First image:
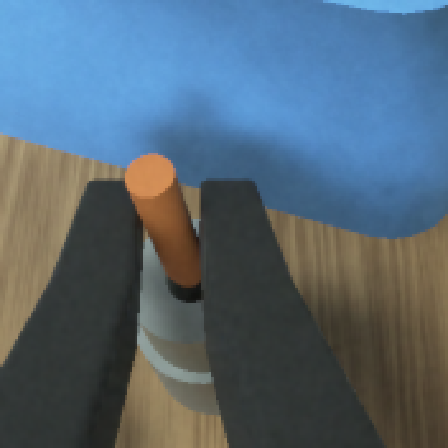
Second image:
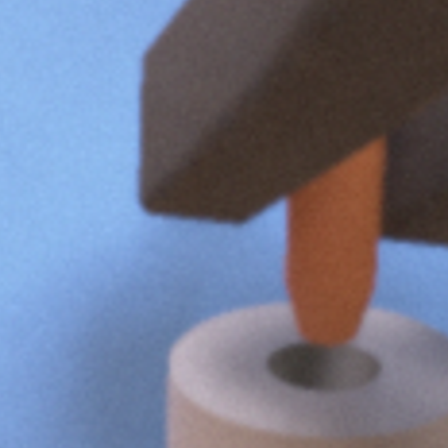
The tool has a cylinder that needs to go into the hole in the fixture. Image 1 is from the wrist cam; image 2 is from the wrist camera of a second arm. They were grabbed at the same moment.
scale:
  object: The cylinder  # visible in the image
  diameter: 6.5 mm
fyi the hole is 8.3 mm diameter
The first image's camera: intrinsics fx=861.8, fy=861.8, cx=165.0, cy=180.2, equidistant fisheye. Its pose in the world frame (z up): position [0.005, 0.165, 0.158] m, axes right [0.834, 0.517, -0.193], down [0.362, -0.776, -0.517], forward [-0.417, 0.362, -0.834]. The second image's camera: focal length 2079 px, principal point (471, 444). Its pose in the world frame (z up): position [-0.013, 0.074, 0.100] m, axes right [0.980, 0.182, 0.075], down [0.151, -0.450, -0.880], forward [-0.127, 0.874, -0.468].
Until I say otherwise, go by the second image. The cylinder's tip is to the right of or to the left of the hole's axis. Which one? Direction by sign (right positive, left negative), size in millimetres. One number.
0.2
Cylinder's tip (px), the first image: (189, 274)
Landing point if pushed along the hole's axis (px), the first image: (192, 282)
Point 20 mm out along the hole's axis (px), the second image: (336, 98)
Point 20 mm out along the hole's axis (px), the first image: (168, 219)
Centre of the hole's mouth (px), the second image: (324, 365)
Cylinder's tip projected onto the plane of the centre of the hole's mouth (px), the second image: (326, 369)
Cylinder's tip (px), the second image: (328, 332)
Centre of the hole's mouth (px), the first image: (192, 279)
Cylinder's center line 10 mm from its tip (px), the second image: (334, 200)

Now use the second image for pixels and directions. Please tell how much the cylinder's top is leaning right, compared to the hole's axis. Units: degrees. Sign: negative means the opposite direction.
0
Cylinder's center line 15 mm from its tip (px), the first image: (171, 229)
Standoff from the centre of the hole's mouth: 2.9 mm
